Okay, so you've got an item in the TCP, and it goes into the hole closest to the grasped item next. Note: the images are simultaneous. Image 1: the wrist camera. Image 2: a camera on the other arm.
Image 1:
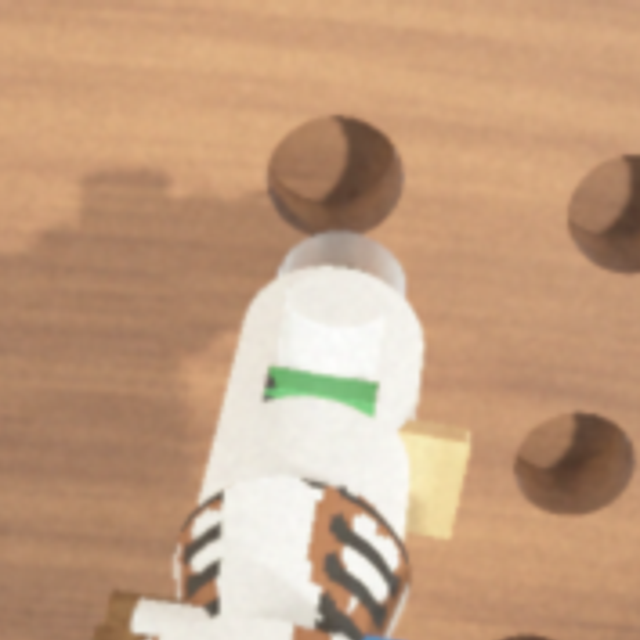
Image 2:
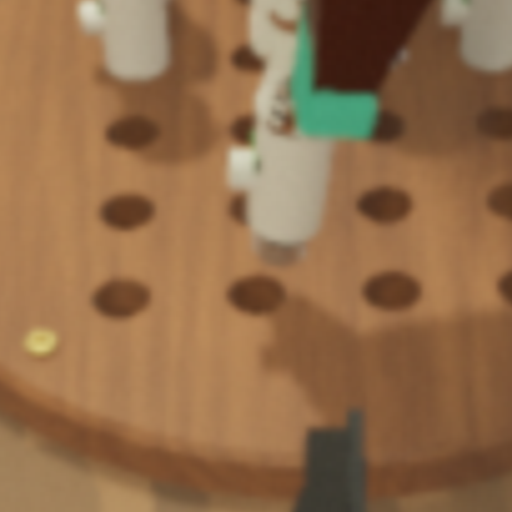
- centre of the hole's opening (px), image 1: (335, 178)
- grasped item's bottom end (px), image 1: (342, 283)
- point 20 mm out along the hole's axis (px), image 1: (351, 310)
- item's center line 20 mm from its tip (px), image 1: (308, 478)
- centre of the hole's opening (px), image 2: (256, 294)
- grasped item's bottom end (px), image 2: (279, 248)
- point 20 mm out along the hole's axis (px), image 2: (250, 187)
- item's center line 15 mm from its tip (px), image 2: (290, 174)
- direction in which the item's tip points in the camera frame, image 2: [-0.12, 0.57, 0.82]
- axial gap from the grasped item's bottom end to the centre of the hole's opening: 8 mm
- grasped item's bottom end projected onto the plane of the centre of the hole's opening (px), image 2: (281, 291)
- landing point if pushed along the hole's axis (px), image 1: (336, 229)
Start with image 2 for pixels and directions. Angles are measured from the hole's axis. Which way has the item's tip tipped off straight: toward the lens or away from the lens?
Away from the lens, by 7°.
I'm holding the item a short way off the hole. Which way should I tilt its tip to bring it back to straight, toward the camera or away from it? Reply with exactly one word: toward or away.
toward
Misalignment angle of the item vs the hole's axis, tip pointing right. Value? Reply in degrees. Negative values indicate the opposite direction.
-7
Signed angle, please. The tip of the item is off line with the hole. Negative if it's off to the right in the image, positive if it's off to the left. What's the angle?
7°
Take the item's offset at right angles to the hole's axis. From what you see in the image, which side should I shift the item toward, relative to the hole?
The left
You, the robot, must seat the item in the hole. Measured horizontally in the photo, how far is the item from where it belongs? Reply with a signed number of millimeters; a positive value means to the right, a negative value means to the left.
+4 mm
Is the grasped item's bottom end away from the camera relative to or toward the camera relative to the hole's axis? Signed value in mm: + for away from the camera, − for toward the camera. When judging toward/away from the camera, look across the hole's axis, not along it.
0
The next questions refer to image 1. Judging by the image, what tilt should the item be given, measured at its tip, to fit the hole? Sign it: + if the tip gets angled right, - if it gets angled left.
-8°
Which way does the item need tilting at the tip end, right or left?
Left
